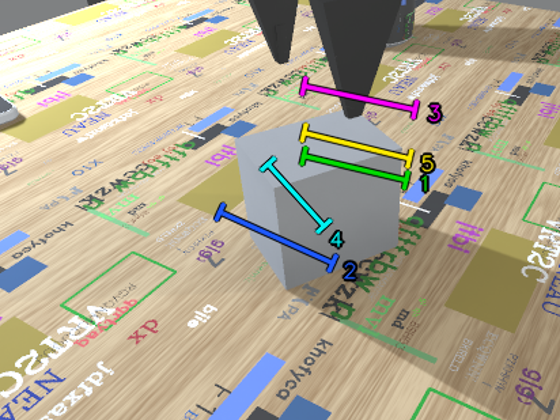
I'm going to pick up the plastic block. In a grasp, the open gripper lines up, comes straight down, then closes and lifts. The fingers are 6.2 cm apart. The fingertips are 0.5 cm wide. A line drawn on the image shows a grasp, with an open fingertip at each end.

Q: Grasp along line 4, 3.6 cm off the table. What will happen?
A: It's held firmly, and lifts cleanly.
